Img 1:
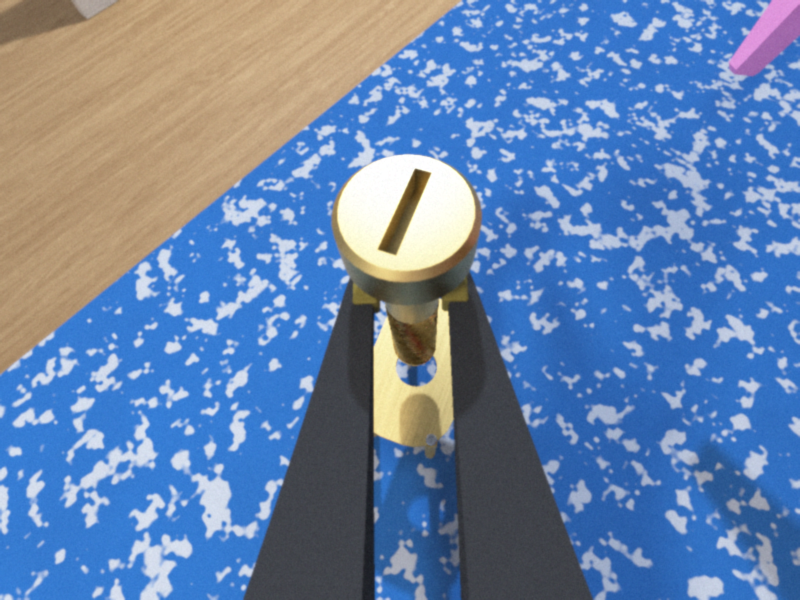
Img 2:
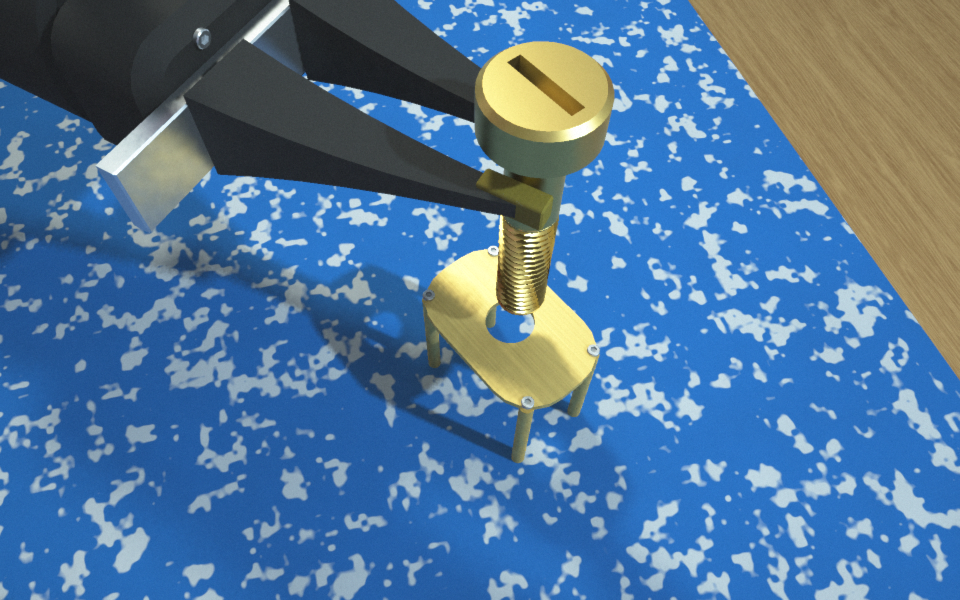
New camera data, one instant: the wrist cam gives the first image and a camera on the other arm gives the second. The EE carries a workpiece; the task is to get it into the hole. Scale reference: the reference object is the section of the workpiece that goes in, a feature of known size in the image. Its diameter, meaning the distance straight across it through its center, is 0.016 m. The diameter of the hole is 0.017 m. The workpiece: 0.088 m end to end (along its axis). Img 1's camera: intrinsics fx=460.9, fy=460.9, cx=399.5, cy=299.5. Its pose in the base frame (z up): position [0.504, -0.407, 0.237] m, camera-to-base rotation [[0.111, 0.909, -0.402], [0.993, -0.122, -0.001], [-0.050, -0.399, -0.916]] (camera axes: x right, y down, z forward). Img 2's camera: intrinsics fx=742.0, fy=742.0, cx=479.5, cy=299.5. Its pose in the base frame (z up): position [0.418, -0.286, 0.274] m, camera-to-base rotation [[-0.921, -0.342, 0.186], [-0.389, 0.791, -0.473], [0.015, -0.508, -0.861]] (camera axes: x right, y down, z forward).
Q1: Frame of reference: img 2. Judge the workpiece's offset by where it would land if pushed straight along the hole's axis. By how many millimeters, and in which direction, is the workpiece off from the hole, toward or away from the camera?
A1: 0.8 mm toward the camera
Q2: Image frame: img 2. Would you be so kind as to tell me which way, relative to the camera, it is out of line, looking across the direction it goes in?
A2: Toward the camera
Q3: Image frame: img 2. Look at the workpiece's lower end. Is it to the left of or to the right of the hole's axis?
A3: right
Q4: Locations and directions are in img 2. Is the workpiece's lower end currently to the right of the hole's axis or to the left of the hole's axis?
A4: right
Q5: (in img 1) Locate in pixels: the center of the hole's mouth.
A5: (416, 366)
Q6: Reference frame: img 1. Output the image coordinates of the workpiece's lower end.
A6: (414, 346)
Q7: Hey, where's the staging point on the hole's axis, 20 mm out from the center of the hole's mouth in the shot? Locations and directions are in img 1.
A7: (415, 351)
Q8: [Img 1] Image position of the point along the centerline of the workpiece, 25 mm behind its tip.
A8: (413, 322)
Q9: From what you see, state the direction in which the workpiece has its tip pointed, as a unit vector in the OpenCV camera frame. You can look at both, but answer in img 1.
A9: [0.05, 0.40, 0.92]
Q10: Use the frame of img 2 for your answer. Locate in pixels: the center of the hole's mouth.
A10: (510, 321)
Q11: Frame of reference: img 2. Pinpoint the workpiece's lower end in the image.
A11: (520, 295)
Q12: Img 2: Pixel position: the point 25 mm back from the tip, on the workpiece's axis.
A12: (525, 250)
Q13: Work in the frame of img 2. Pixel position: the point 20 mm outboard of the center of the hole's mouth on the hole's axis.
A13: (513, 290)
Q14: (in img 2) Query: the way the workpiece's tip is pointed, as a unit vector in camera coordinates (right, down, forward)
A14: [-0.01, 0.51, 0.86]
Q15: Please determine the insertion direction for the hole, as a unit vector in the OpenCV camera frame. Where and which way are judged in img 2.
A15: [-0.01, 0.51, 0.86]
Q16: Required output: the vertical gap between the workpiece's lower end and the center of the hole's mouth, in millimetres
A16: 19.0
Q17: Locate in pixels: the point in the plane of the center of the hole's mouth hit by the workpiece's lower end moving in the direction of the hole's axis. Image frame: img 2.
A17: (516, 323)
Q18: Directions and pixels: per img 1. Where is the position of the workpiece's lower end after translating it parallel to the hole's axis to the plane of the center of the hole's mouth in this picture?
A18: (415, 360)
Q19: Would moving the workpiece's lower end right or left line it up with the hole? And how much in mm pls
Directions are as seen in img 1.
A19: 0.0 mm
